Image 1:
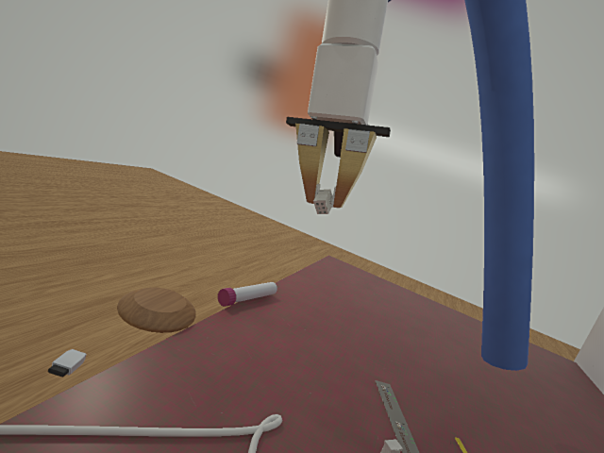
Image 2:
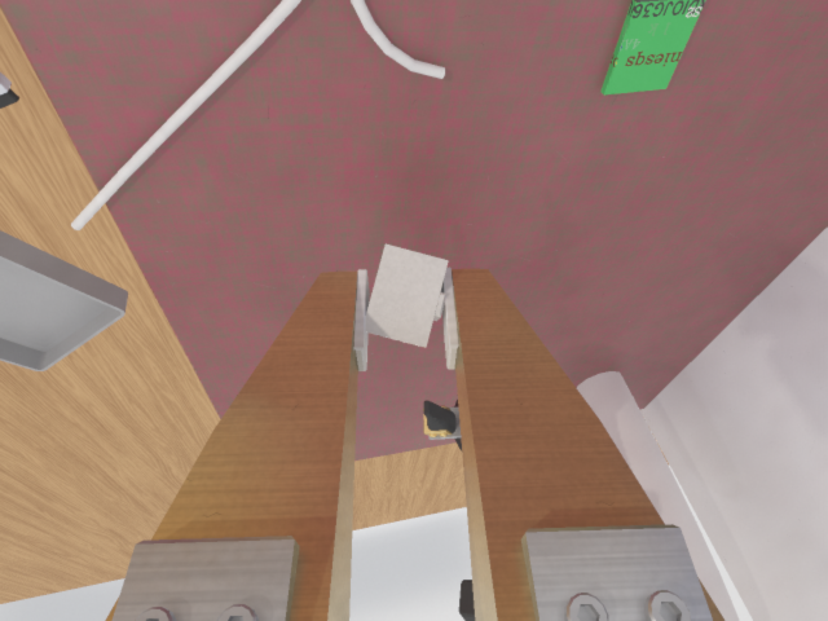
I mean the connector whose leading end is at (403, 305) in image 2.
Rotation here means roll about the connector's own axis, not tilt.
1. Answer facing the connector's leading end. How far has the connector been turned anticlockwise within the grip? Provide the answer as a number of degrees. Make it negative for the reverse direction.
16
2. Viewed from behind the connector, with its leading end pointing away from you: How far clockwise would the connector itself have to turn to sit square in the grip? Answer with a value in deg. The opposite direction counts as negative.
-16
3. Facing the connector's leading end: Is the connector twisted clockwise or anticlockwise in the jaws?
anticlockwise
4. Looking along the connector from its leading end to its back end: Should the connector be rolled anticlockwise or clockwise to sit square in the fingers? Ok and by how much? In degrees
16° clockwise
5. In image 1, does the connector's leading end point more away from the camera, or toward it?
toward
